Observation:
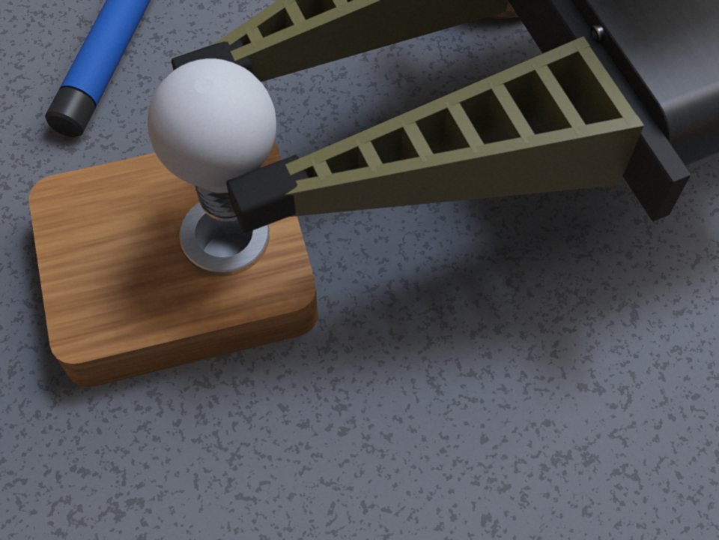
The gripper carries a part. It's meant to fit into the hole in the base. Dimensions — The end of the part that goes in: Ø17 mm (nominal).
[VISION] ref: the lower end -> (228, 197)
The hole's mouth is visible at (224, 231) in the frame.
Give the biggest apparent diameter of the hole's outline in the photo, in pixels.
58 px

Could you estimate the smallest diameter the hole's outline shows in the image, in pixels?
50 px

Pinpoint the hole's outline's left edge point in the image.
(195, 237)

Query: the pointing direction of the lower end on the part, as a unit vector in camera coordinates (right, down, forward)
[0.00, 0.45, 0.89]

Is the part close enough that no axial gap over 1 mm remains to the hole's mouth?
no

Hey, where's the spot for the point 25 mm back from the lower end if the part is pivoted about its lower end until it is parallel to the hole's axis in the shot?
(218, 149)

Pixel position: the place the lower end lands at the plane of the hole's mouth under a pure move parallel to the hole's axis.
(234, 228)

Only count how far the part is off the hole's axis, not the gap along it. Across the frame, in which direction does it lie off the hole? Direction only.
right

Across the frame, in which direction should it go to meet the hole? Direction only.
left

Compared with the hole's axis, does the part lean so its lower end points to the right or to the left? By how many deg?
0°

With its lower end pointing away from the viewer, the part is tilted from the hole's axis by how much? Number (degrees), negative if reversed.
0

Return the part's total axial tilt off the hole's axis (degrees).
0°
